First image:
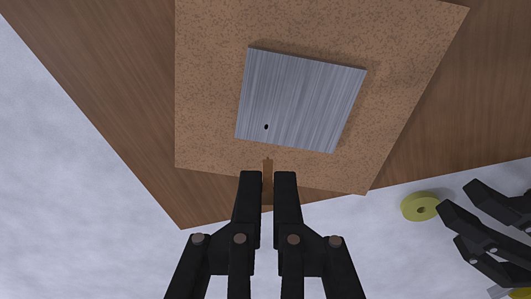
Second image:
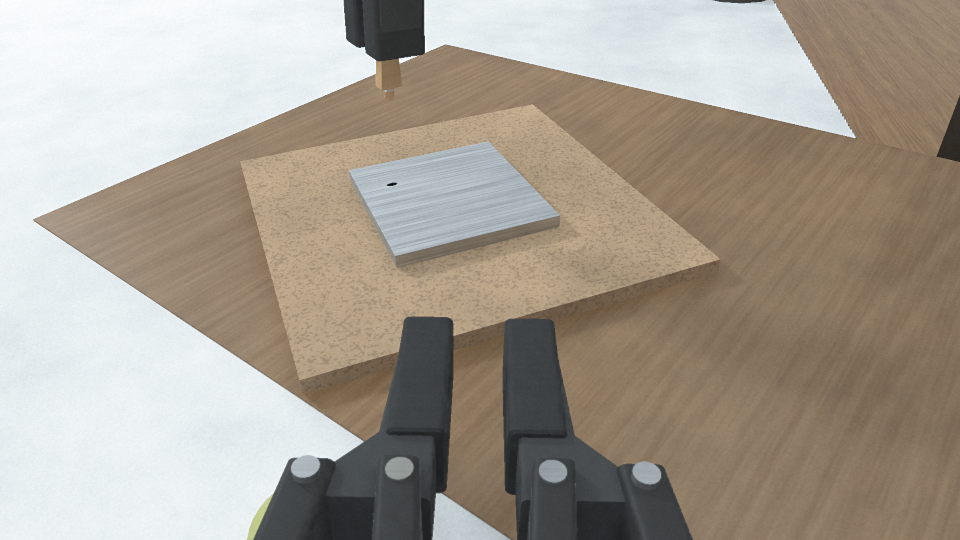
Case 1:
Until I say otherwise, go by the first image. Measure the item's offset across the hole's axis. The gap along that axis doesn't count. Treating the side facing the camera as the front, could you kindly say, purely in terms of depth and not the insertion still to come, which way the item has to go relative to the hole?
Toward the back

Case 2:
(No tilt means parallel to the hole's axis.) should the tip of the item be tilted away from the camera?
no

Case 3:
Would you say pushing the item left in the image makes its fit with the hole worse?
No

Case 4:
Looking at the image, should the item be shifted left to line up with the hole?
Yes

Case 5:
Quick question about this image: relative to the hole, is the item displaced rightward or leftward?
It's displaced rightward.
